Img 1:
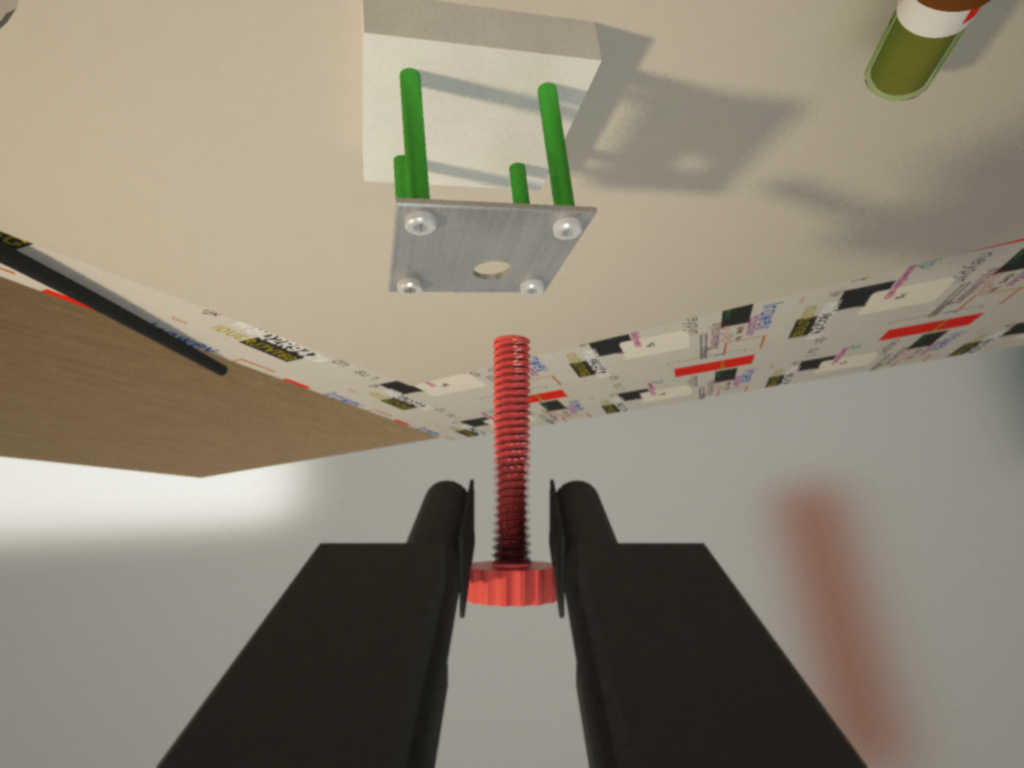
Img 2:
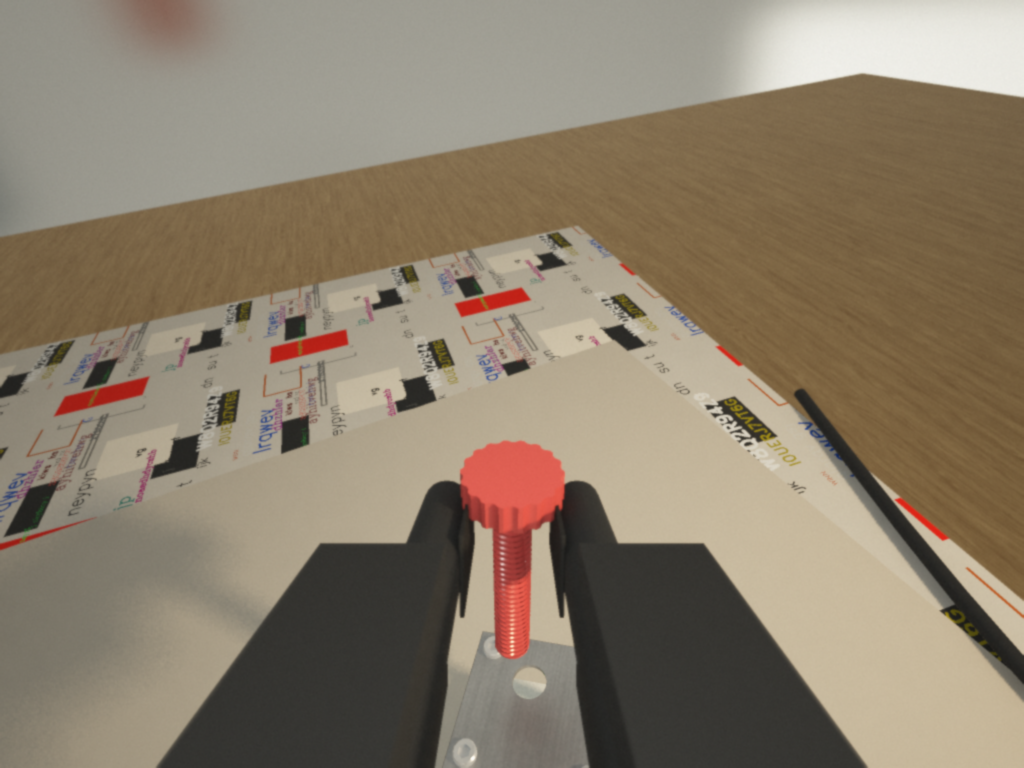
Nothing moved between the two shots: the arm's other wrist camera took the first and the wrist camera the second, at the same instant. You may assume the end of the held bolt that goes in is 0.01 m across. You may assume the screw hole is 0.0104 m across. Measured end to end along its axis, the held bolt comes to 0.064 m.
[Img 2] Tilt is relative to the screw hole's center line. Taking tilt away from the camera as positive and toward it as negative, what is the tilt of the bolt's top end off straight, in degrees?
+4°

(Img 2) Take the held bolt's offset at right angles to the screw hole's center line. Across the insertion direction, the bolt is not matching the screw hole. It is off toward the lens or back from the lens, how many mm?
Back from the lens, 1.2 mm.

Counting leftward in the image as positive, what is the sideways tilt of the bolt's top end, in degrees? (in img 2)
-7°

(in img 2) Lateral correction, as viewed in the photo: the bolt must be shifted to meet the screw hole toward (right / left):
Right
